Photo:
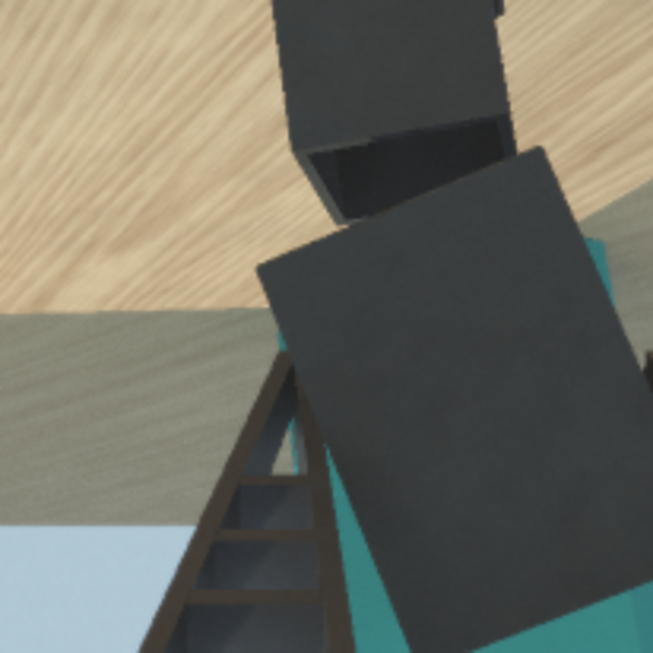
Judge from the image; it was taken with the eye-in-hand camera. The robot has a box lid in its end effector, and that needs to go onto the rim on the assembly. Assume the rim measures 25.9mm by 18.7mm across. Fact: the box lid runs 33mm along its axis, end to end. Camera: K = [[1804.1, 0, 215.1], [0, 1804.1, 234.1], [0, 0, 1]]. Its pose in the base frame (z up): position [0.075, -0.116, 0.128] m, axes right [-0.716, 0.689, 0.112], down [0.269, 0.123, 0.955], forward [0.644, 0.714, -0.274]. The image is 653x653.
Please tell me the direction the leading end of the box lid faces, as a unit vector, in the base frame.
[0.13, -0.24, -0.96]

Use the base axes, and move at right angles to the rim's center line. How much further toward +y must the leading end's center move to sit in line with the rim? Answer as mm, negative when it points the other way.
+7.0

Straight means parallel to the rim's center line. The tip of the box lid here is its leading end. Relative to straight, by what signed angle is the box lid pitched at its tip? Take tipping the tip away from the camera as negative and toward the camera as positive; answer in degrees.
+7.3°

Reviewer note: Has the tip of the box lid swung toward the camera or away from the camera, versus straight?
The tip has swung 7.3° toward the camera.

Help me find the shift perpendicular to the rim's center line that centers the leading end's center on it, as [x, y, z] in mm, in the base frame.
[3.6, 7.0, 0.0]

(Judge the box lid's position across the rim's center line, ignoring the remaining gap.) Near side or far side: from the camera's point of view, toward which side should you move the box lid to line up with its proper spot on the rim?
Far side

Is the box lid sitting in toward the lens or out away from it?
in

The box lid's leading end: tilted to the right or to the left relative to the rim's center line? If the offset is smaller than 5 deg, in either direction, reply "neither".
left

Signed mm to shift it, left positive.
-1.2 mm

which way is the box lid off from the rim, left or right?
left

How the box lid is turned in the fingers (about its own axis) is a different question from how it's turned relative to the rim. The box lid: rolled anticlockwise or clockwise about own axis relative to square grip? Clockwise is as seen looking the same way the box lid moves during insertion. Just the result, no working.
anticlockwise

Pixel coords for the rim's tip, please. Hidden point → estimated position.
(415, 174)

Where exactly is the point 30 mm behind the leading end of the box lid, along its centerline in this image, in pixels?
(549, 557)

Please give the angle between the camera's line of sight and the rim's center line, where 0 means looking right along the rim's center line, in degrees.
73.1 deg

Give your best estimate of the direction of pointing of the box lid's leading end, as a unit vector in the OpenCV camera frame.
[-0.37, -0.91, 0.17]

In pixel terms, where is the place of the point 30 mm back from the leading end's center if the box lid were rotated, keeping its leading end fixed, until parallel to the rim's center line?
(462, 579)

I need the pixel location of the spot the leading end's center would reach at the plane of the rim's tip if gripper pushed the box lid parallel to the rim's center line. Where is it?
(398, 150)
